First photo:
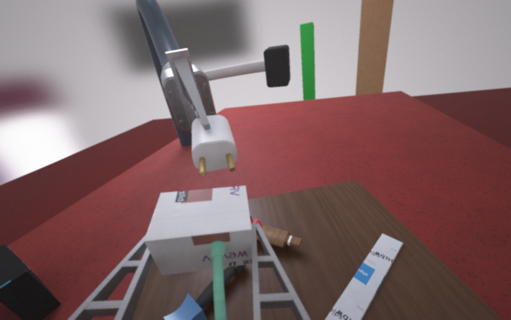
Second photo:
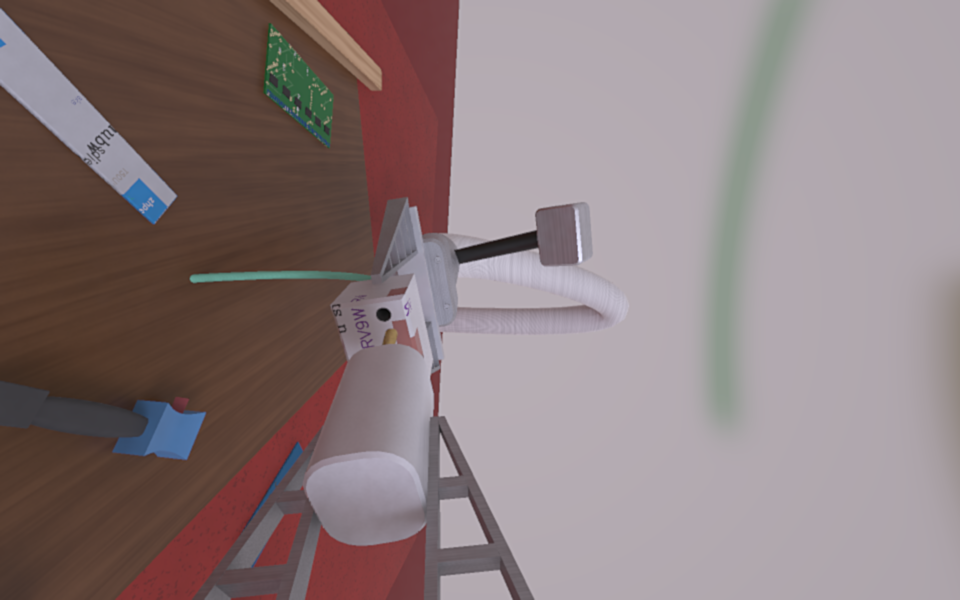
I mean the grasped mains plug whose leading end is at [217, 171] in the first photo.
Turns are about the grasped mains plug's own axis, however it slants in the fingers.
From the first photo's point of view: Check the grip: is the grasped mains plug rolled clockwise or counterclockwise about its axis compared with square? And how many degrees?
5.8 deg clockwise
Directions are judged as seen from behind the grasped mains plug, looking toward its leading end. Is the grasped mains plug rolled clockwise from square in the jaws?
No
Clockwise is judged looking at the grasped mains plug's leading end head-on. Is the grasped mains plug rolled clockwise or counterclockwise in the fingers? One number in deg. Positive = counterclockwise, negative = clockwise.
-5.8
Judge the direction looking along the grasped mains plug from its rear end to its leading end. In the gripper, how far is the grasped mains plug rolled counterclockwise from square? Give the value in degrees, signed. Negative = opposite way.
5.8
